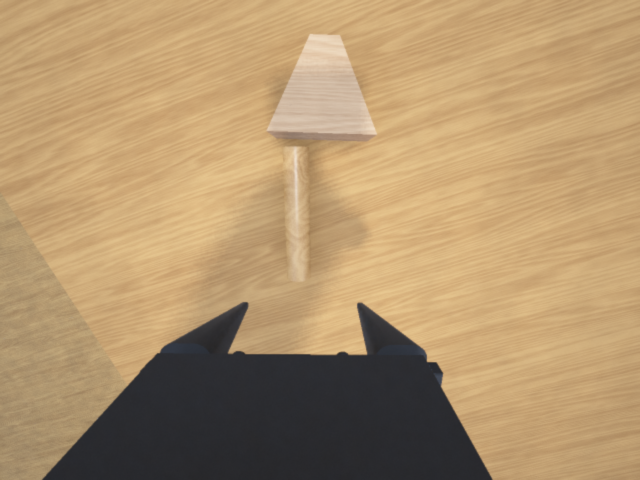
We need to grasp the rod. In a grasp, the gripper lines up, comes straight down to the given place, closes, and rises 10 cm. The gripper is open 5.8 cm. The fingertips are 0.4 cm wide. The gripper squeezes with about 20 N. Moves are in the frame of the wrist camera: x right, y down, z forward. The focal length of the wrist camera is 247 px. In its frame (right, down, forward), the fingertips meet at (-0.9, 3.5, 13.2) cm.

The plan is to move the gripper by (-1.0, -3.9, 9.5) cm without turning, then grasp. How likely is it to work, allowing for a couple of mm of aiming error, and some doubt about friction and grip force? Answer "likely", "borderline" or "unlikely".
borderline
